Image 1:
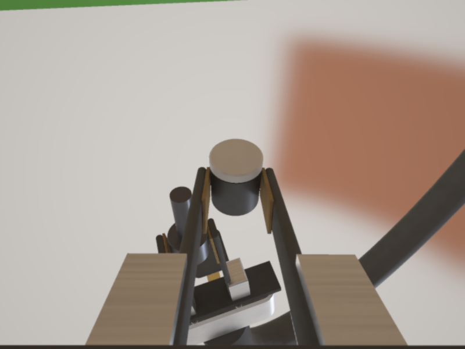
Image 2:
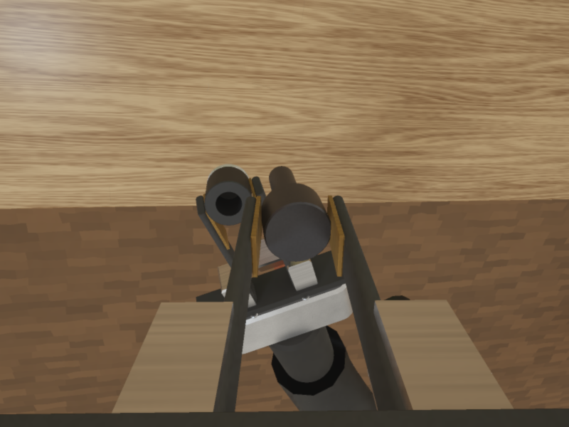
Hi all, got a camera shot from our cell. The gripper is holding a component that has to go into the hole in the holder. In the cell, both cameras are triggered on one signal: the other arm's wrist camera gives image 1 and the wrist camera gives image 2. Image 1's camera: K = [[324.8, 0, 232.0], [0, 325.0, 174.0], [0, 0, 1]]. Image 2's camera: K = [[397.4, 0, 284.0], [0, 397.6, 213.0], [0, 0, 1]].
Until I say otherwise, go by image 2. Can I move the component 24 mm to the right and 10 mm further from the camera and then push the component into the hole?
No. That move goes the wrong way. Tilt the component's back end 3° nearer to the camera, pivoting on its tip. Shift the component 24 mm to the left and 10 mm further from the camera. Then push it straight in.
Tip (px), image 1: (180, 194)
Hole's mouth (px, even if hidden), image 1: (234, 197)
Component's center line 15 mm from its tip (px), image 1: (184, 214)
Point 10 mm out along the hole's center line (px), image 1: (234, 210)
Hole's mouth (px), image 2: (228, 204)
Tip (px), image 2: (281, 177)
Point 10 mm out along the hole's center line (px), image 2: (228, 213)
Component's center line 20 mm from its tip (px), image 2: (287, 197)
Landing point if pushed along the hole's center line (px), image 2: (279, 173)
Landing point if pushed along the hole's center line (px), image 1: (179, 187)

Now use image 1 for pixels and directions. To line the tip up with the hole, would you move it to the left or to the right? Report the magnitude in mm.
Right, 25 mm

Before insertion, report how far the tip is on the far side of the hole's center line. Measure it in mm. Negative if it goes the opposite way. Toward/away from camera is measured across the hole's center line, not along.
8

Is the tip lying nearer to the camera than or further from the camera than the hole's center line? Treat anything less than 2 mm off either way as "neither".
Further
